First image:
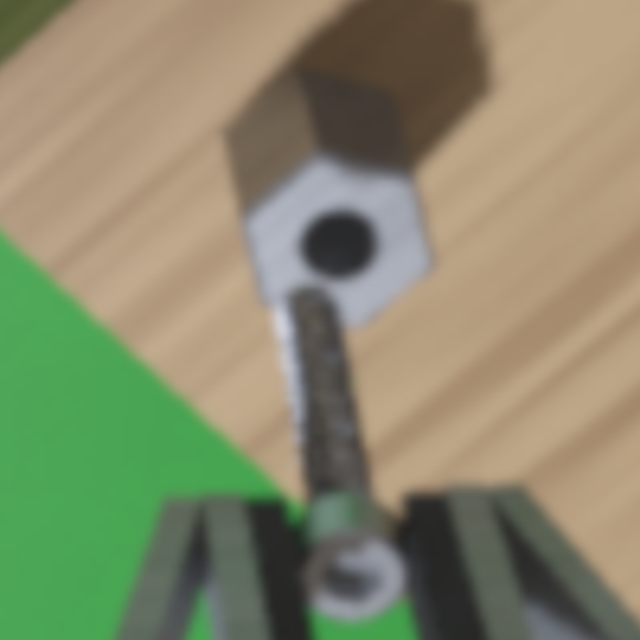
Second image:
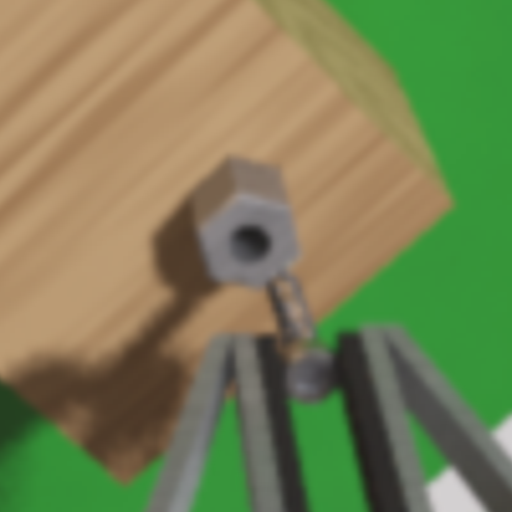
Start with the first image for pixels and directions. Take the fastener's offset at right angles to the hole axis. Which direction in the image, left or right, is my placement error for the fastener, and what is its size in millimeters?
Left, 2.0 mm
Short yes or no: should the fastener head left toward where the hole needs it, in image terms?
No
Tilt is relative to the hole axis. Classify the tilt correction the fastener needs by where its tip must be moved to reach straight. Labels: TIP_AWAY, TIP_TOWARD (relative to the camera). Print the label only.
TIP_AWAY
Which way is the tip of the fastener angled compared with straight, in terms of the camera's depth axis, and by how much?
Toward the camera, 3.9°
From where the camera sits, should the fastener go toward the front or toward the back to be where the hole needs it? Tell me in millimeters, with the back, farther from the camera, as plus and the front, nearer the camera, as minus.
+1.2 mm
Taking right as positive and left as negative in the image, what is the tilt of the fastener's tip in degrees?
1.6°
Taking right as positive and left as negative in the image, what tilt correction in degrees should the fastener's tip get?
-1.6°
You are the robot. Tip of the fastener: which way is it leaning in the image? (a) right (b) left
a
